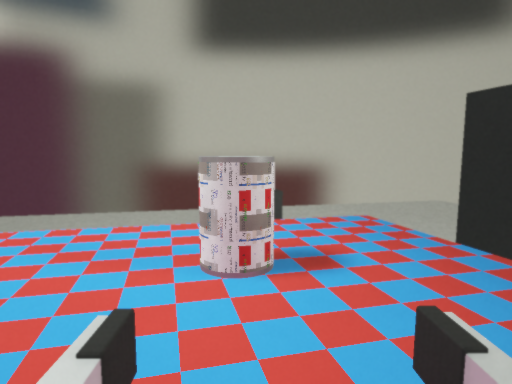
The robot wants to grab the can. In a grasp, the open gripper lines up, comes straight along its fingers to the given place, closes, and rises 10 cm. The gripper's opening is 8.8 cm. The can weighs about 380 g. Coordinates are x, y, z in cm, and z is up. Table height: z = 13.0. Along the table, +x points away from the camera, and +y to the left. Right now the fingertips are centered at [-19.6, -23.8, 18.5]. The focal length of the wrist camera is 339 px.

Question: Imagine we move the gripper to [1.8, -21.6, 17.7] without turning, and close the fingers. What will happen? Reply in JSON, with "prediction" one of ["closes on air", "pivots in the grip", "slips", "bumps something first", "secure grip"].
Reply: {"prediction": "slips"}

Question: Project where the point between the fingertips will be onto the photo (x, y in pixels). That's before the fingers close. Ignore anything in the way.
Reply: [239, 223]

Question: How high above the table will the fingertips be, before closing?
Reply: 4.7 cm

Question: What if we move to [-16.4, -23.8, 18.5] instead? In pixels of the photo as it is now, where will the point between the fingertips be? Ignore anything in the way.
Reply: [272, 296]

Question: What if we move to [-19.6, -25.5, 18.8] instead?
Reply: [329, 330]

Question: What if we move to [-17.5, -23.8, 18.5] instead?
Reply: [273, 309]
